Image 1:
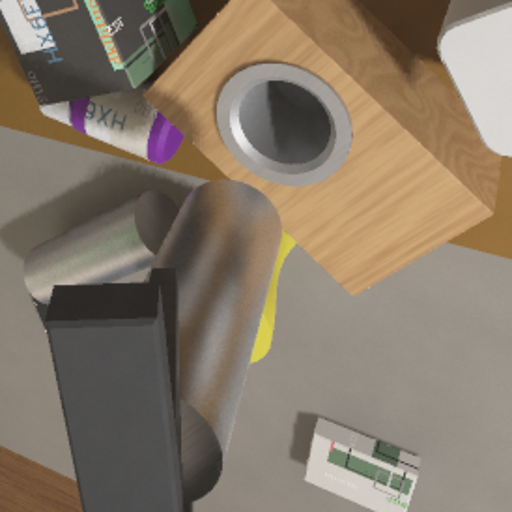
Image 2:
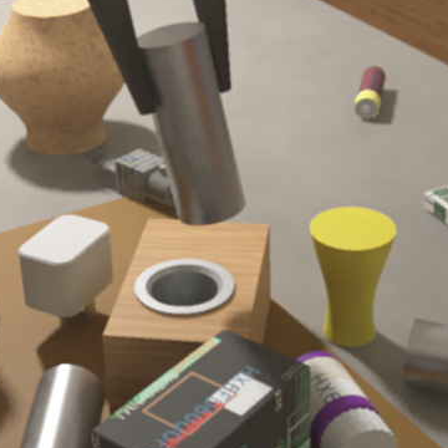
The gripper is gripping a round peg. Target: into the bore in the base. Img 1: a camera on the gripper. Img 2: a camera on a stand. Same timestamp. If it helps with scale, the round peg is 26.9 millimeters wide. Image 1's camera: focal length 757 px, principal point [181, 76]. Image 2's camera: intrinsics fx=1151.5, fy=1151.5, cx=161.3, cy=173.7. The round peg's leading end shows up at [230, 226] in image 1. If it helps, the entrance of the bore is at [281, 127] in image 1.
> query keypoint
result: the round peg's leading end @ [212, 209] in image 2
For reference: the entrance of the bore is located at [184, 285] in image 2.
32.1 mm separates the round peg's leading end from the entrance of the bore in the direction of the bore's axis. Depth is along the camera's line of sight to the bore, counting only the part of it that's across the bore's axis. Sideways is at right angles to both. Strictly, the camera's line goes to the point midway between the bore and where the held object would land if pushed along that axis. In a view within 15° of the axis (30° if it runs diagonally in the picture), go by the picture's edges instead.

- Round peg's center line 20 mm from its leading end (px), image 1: [213, 270]
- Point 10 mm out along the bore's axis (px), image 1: [270, 145]
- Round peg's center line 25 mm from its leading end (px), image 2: [197, 151]
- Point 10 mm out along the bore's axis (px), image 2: [183, 263]
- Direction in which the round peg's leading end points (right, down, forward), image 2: [0.24, 0.90, 0.37]
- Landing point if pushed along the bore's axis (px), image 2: [214, 279]
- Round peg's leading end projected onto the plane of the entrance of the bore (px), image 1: [269, 160]
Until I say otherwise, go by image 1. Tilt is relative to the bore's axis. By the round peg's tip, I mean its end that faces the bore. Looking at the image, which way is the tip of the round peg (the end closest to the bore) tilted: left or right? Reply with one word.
left
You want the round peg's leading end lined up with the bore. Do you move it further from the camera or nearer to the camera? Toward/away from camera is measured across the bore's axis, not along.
Nearer
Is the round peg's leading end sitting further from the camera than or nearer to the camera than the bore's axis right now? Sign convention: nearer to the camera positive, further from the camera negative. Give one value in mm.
-12.3
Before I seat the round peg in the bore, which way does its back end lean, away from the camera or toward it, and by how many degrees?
Toward the camera, by 10 degrees.
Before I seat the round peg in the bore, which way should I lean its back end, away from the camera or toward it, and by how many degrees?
Away from the camera, by 10 degrees.
